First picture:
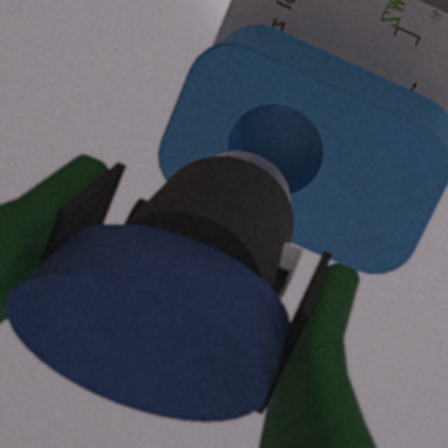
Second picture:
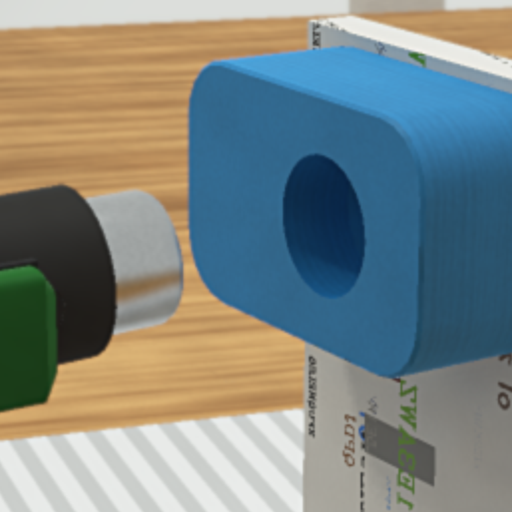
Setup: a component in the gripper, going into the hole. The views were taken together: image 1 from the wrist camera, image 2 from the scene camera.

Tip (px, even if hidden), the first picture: [240, 198]
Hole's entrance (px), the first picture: [275, 150]
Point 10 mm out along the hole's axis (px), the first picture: [263, 166]
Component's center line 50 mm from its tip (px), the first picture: [140, 349]
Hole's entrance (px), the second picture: [322, 226]
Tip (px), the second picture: [150, 256]
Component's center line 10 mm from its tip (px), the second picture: [81, 270]
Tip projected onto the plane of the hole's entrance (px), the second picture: [323, 227]
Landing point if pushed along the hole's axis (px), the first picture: [275, 149]

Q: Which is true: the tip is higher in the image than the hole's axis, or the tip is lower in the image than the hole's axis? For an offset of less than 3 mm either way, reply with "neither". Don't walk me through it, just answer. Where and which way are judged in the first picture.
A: neither

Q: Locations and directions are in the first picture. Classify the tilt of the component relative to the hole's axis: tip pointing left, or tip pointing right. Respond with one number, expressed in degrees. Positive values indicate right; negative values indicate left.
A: -2

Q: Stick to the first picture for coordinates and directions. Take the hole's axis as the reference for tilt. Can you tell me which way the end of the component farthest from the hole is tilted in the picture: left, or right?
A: Right

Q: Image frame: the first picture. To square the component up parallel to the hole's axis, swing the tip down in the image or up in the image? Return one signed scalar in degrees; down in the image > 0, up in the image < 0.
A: -1
